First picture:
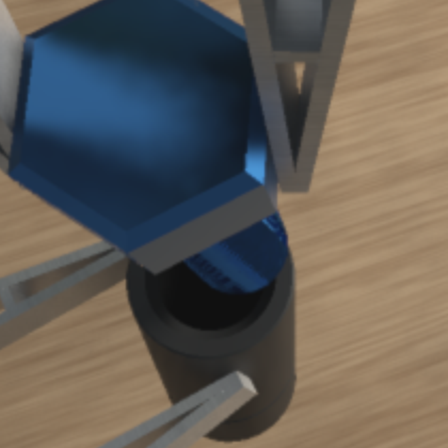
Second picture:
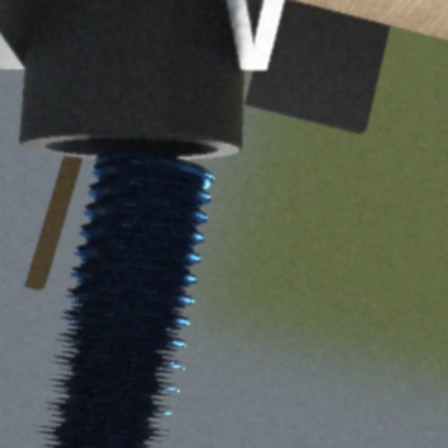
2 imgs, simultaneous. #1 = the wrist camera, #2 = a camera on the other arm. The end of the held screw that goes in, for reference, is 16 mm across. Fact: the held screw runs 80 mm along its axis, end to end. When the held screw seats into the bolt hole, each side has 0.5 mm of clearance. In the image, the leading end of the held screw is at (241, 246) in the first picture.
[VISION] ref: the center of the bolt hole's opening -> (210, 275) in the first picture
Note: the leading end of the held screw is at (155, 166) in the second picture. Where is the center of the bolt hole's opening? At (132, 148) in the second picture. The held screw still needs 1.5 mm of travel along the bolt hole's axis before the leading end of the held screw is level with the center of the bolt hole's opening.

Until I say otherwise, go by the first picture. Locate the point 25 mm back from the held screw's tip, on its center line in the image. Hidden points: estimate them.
(219, 215)
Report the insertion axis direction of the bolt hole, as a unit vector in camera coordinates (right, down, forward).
[-0.07, 0.43, 0.90]
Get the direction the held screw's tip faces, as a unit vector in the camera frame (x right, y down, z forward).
[0.01, 0.27, 0.96]
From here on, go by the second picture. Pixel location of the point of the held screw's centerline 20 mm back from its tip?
(124, 326)
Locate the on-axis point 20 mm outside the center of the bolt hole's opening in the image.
(124, 317)
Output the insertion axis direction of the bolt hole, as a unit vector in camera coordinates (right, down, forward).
[0.00, -0.97, 0.26]
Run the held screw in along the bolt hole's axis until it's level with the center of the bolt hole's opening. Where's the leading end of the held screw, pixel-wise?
(156, 154)
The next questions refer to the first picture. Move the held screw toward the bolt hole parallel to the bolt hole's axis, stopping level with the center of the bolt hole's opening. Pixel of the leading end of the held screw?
(241, 249)
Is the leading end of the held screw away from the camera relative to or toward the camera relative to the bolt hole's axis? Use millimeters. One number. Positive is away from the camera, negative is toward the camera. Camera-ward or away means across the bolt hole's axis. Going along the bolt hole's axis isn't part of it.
3.5
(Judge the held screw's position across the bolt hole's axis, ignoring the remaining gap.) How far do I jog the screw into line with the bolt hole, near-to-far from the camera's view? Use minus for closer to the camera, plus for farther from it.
-3.5 mm
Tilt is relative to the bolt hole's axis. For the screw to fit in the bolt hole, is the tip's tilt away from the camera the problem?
Yes
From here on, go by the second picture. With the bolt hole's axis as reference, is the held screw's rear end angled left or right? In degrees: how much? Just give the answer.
8° left
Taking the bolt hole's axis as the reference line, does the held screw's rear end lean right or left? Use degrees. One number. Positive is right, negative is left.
-8
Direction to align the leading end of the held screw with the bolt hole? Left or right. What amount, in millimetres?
2.9 mm left
